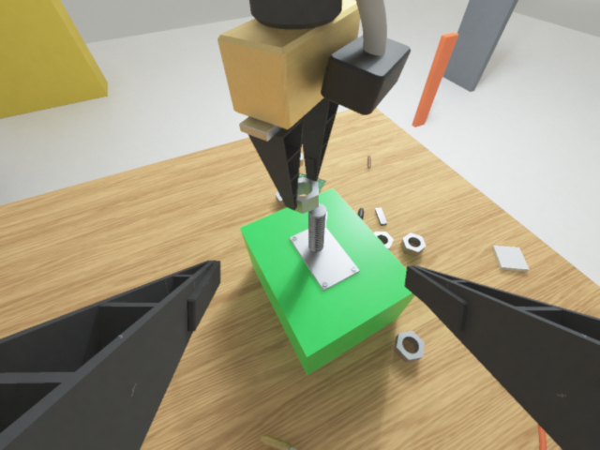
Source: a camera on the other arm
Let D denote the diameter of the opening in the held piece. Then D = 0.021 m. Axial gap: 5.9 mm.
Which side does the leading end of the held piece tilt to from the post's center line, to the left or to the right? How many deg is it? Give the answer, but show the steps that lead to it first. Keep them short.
Leading end at (303, 201)
10 mm back along its center line: (302, 194)
If it were straight, that would be at (303, 194)
The difference has a component of 0.4 px to the left
At about 0.99 px/mm, that's 0.4 / 0.99 = 0.4 mm
Its upper end leans asin(0.4 / 10) = 2° that way, so its leading end points to the right
Final answer: Right, 2°

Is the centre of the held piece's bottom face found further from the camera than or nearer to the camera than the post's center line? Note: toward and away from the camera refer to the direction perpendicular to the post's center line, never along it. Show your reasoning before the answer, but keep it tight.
Leading end at (303, 201), post at (317, 209)
Gap along the axis ≈ 5.9 mm
Pushed straight on, it lands at (303, 205)
Its miss has a component of 4.5 px further from the camera
Scale that way ≈ 0.72 px/mm
Offset = 4.5 / 0.72 = 6.2 mm
Final answer: Further

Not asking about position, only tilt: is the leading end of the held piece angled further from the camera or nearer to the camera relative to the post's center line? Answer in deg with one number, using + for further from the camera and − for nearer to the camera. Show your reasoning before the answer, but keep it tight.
If it were straight, the held piece would be seen about 43° from end-on
It's seen about 47° from end-on
Its upper end leans 47 - 43 = 4° further from the camera, so its leading end points nearer to the camera
Final answer: -4
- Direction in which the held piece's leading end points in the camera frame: [0.07, 0.67, 0.74]
